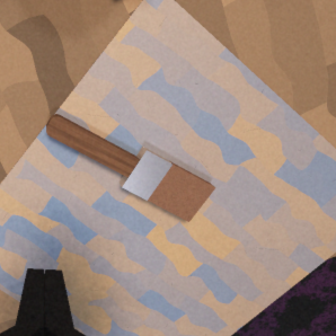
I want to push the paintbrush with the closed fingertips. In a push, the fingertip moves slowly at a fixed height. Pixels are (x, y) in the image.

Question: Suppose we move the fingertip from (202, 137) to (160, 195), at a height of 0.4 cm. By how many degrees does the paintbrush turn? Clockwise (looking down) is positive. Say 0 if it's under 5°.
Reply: 24
